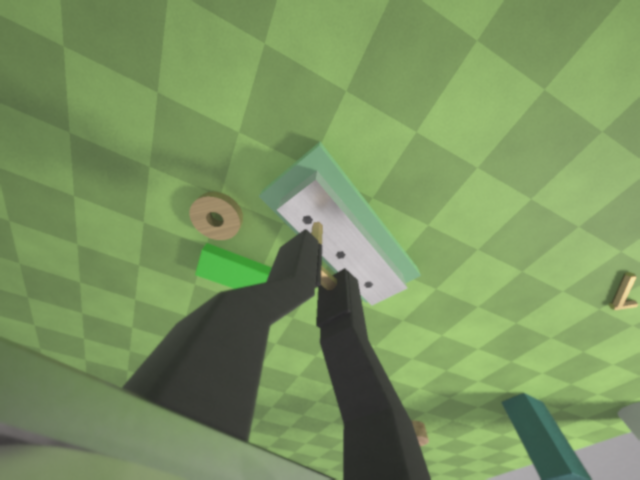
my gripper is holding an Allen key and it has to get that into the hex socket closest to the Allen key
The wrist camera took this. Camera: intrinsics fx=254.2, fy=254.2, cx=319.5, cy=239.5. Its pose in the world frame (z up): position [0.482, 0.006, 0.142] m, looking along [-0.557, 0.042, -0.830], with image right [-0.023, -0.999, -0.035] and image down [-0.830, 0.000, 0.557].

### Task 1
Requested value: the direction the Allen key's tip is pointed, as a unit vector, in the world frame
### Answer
[0.00, 0.00, -1.00]

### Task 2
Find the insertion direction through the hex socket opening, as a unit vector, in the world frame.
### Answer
[0.00, 0.00, -1.00]

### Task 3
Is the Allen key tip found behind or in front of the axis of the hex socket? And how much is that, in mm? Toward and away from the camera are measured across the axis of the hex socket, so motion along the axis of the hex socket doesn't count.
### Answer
In front, 3.4 mm

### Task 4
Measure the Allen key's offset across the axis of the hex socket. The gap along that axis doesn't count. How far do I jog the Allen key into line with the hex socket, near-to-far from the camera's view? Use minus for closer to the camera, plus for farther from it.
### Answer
+3.4 mm

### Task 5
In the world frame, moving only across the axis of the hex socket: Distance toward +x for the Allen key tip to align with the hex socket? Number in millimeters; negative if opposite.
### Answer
-2.6

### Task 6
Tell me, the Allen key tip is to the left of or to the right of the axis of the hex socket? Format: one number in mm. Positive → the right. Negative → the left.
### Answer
5.5

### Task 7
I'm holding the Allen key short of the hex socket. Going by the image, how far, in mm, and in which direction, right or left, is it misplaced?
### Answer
5.5 mm, right

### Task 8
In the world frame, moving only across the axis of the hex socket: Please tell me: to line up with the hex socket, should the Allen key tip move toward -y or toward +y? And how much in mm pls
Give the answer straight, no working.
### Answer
+y, 5.9 mm
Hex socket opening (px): (307, 220)
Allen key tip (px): (317, 225)
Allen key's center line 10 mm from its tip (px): (316, 236)
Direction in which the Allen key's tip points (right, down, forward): [0.03, -0.56, 0.83]
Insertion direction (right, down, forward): [0.03, -0.56, 0.83]
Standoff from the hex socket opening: 10.4 mm
